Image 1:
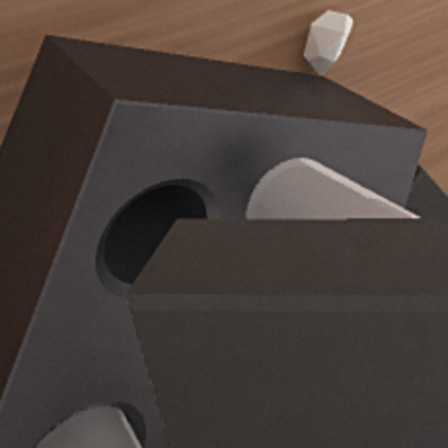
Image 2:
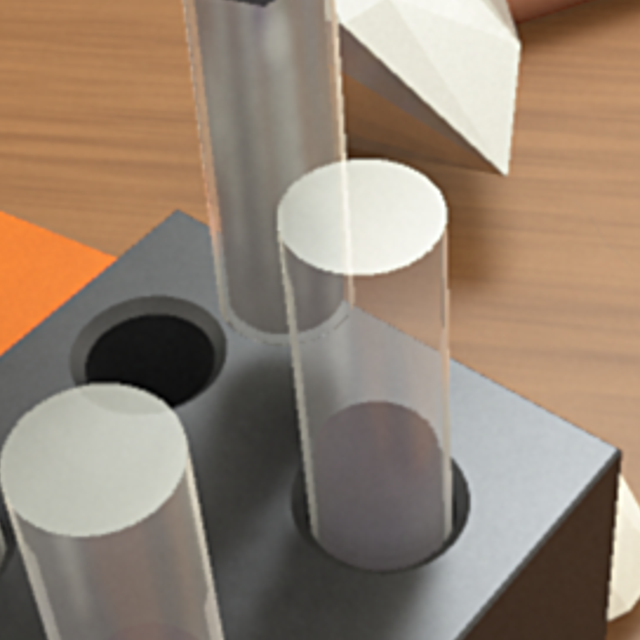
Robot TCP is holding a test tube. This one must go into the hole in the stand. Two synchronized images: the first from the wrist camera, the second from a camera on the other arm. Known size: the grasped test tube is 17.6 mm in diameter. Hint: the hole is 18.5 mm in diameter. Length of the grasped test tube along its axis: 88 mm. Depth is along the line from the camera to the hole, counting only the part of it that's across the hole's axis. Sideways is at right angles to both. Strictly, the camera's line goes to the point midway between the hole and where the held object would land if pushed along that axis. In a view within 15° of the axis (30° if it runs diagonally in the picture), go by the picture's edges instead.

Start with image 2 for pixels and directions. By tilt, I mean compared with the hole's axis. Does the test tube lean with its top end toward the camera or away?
away
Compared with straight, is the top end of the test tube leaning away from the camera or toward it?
Away
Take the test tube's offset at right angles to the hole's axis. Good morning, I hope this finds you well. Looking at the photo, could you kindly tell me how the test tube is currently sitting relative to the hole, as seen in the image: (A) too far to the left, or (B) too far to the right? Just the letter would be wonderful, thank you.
B
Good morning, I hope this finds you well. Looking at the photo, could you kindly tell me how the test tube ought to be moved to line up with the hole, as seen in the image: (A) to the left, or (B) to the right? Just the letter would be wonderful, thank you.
A
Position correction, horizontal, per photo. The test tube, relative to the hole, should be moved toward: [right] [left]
Left
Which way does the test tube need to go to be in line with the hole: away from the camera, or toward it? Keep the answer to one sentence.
It needs to go away from the camera.
